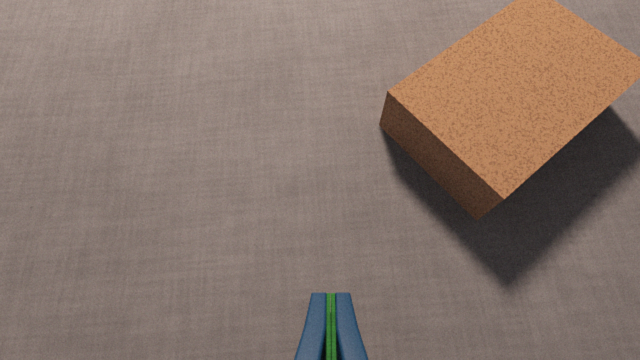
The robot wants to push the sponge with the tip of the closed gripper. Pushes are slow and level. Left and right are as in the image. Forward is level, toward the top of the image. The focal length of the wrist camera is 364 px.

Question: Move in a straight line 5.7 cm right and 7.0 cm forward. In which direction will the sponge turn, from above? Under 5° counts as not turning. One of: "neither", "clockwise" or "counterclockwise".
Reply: neither

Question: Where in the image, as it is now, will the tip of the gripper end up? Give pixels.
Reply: (450, 151)
